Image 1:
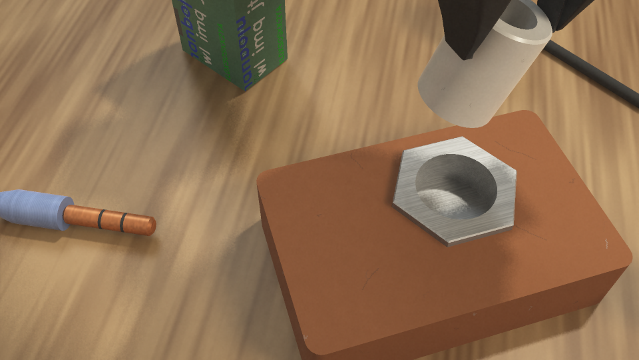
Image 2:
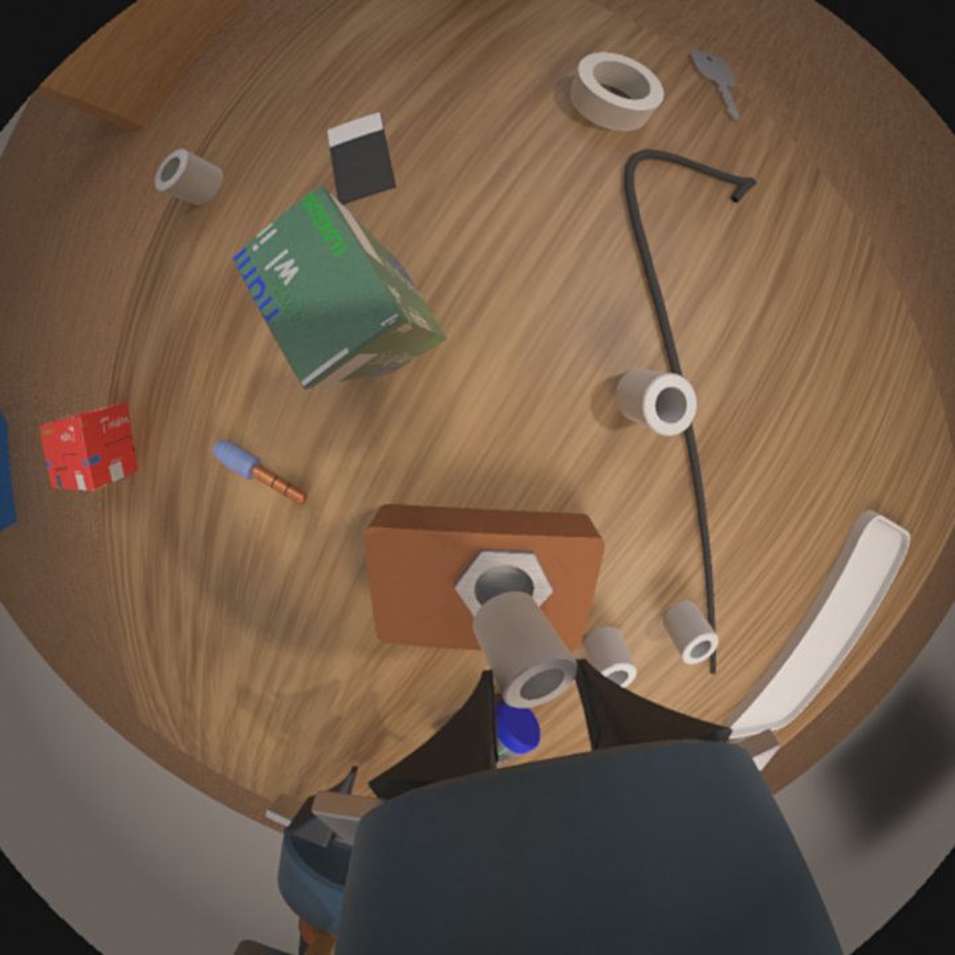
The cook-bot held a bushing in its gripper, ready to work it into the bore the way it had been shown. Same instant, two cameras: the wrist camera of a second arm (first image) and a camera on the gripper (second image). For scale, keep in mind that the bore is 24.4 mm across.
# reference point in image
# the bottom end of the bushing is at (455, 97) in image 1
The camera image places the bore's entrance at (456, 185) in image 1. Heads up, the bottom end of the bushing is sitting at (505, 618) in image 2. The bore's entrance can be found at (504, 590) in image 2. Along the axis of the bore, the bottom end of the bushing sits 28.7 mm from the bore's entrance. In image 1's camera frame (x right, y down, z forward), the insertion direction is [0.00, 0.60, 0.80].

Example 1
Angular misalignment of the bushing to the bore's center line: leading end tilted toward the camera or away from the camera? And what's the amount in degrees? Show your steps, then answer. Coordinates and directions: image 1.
If it were straight, the bushing would be seen about 46° from end-on
It's seen about 56° from end-on
Its rear end leans 56 - 46 = 10° away from the camera, so its leading end points toward the camera
Answer: toward, 10°
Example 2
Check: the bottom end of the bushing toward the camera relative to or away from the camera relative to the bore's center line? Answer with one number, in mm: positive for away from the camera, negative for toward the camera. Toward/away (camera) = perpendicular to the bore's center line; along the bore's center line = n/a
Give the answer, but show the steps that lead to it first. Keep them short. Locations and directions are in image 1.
Image 1: leading end at (455, 97), bore at (456, 185)
Image 2: leading end at (505, 618), bore at (504, 590)
Let g be the gap along the axis, d the offset away from image 1's camera, and s the offset to the right in image 1
s ≈ -6.6 mm
In image 1 it looks 22.9 mm out along the axis: 0.62 g + 0.79 d + 0.02 s = 22.9
In image 2 it looks 9.3 mm out along the axis: 0.59 g - 0.59 d + 0.55 s = 9.3
Solving: g = 28.6 mm, d = 6.7 mm
Answer: +6.7
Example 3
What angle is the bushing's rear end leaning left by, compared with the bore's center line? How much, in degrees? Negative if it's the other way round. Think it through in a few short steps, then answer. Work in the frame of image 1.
Leading end at (455, 97)
20 mm back along its center line: (492, 40)
If it were straight, that would be at (469, 40)
The difference has a component of 22.8 px right
At about 4.11 px/mm, that's 22.8 / 4.11 = 5.5 mm
Its rear end leans asin(5.5 / 20) = 16° that way, so its leading end points left
Answer: -16
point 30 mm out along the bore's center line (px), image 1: (475, 117)
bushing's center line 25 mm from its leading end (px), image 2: (536, 674)
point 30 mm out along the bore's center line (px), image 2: (507, 641)
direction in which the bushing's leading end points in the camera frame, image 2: [-0.29, -0.38, 0.88]
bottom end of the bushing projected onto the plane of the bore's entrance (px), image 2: (502, 571)
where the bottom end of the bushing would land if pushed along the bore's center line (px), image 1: (439, 163)
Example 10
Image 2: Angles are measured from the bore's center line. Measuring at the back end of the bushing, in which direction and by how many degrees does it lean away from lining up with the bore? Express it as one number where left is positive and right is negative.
-18°
